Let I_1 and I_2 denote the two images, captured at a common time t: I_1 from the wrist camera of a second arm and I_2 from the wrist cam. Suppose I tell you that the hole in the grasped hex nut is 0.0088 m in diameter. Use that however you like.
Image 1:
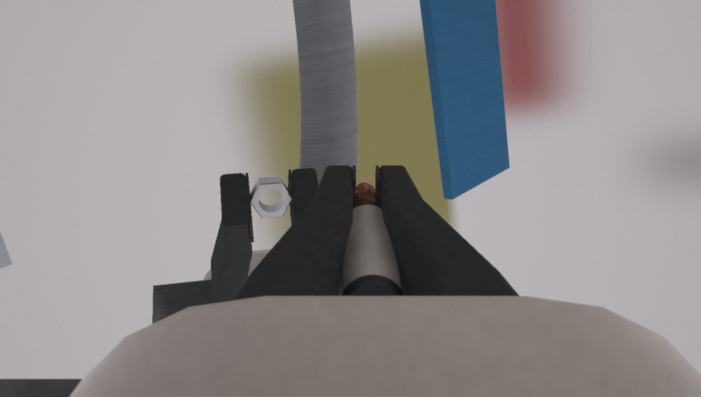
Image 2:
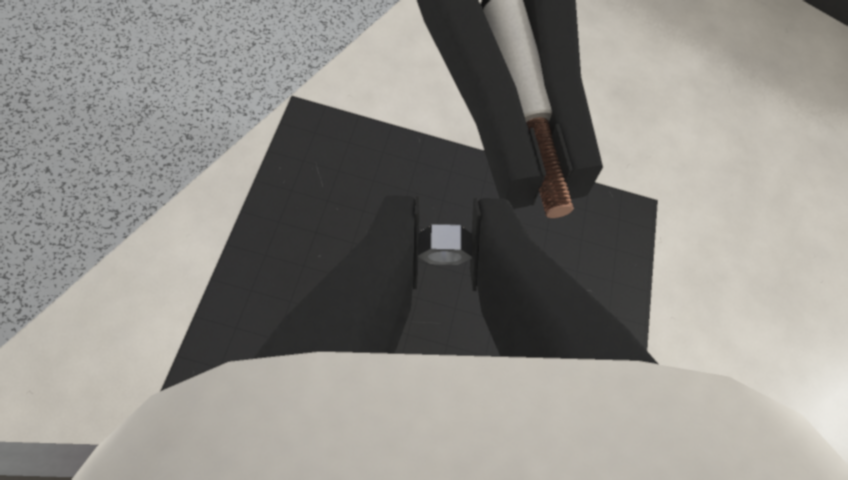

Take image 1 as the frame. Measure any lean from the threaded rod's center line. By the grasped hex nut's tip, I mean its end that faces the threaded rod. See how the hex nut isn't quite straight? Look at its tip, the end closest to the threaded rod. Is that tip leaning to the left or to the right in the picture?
Right

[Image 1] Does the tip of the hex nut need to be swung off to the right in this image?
No.

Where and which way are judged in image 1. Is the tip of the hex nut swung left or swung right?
It's swung right.

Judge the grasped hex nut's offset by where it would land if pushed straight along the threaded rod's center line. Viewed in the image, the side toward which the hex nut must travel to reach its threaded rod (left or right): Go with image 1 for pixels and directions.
Right

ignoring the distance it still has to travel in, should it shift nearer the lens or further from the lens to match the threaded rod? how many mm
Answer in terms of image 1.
nearer the lens, 9.5 mm

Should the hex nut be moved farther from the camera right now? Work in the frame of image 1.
No
